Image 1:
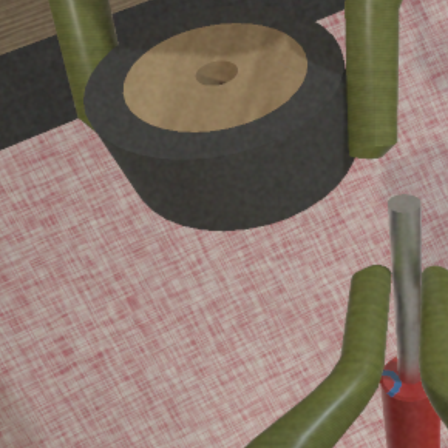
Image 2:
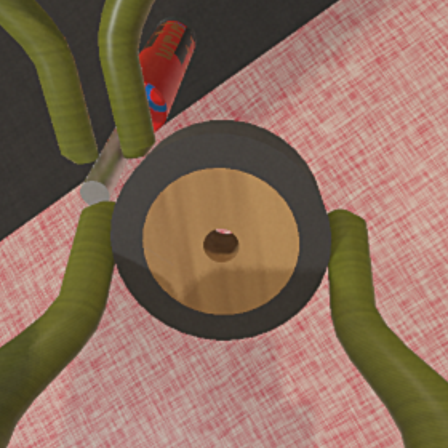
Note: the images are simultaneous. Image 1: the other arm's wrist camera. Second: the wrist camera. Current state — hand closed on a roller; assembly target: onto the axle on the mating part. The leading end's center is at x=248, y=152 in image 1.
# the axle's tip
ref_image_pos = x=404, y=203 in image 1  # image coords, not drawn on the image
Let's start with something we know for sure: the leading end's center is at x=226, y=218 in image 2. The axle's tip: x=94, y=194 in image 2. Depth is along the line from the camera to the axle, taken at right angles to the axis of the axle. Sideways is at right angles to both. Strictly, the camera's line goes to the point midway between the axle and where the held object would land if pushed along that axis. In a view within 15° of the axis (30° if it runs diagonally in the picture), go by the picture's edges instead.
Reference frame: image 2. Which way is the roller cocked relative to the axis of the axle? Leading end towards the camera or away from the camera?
Away
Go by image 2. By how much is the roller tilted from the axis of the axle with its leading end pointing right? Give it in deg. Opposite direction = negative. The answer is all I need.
+4
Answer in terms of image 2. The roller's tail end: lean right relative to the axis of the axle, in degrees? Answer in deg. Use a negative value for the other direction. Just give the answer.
-4
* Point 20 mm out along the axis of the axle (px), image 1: x=399, y=66
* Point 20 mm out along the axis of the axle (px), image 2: x=61, y=258
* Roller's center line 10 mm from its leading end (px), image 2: x=222, y=239
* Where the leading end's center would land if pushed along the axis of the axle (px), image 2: x=228, y=202
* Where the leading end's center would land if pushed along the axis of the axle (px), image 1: x=257, y=186
